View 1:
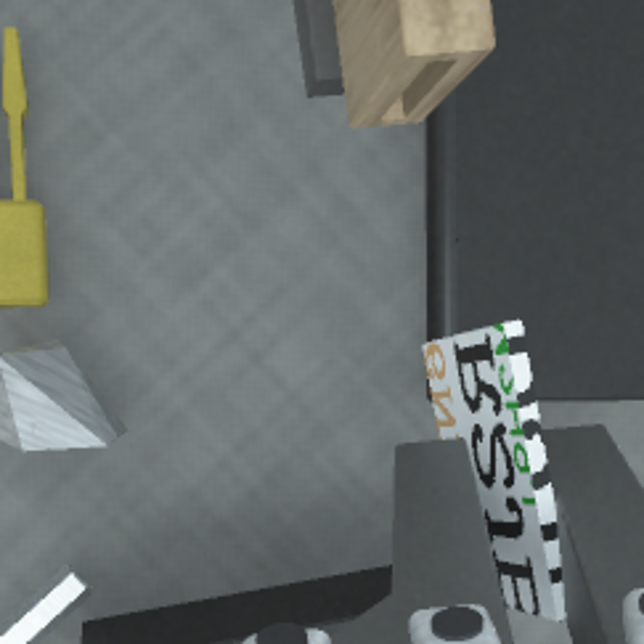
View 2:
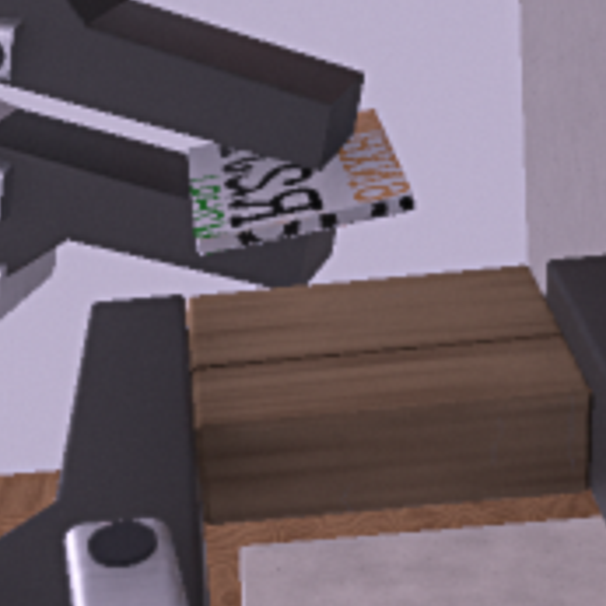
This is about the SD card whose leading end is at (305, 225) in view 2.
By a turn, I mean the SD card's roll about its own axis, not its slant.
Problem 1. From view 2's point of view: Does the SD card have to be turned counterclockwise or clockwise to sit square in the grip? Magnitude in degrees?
clockwise, 19 degrees
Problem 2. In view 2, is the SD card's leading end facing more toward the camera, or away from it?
toward
